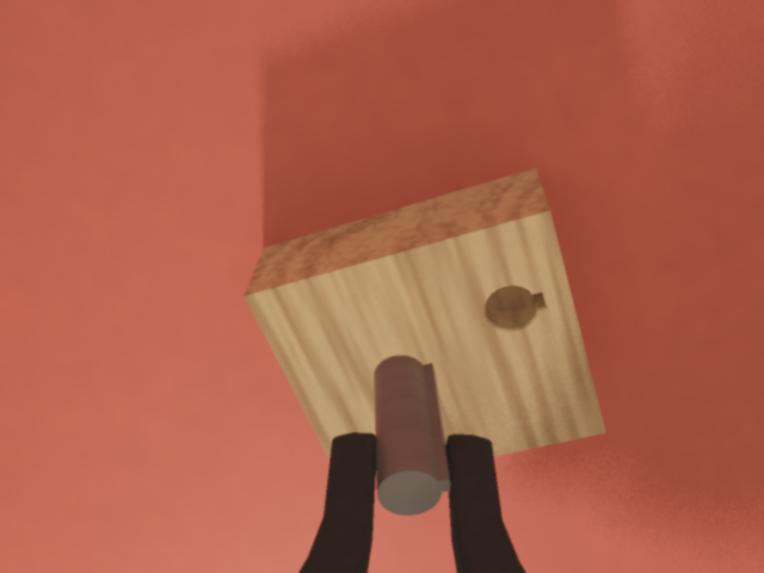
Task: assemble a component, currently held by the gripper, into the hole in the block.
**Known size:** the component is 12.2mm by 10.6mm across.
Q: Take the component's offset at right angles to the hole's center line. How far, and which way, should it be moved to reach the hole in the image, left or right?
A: 25 mm right

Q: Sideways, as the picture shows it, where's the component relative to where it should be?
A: Too far left

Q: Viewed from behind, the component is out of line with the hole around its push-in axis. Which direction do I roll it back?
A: Counterclockwise

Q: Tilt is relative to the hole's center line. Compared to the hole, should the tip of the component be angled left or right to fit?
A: Right.

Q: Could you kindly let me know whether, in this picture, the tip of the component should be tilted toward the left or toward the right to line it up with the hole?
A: The tip should be tilted toward the right.

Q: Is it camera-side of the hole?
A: Yes.

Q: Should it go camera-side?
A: No.
